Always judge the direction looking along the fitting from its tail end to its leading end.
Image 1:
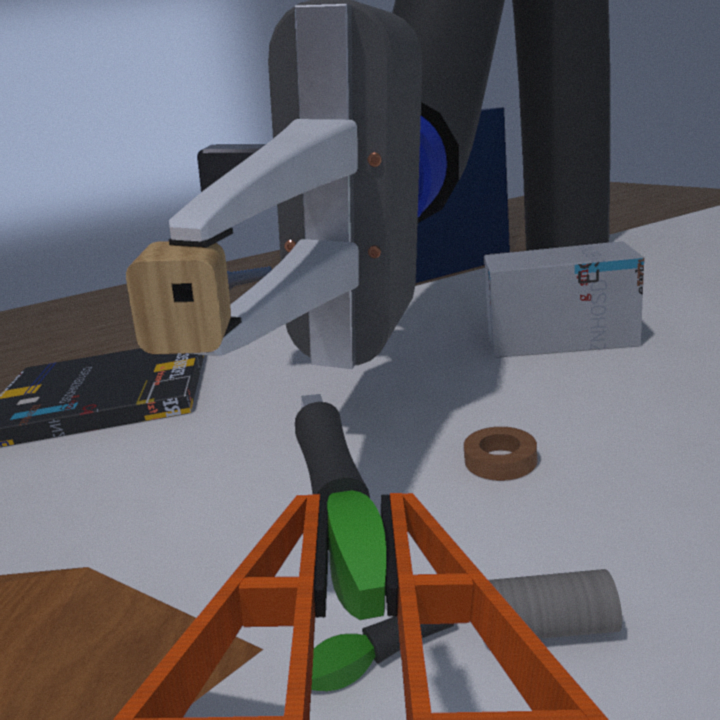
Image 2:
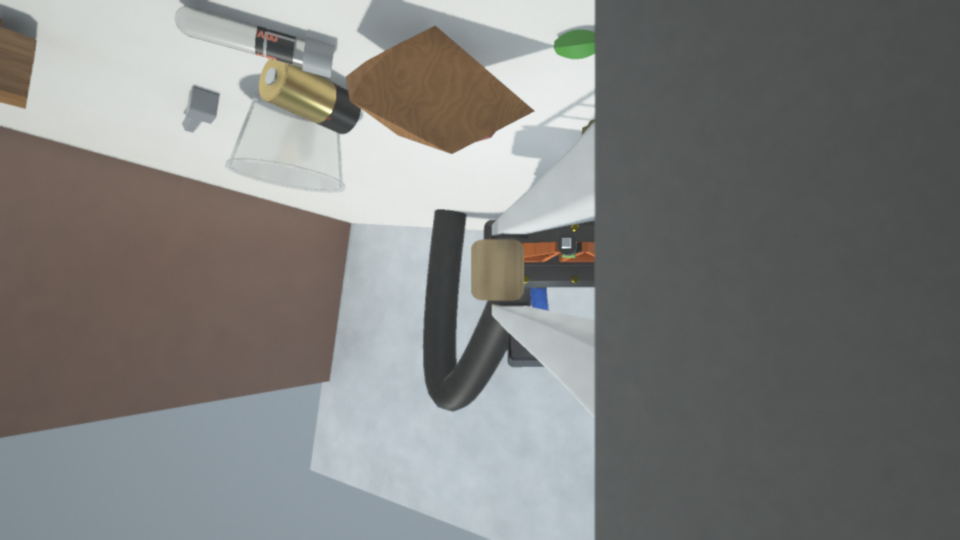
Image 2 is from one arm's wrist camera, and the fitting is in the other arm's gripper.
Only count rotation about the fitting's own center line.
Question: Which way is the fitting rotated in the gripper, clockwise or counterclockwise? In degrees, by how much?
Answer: 0 degrees
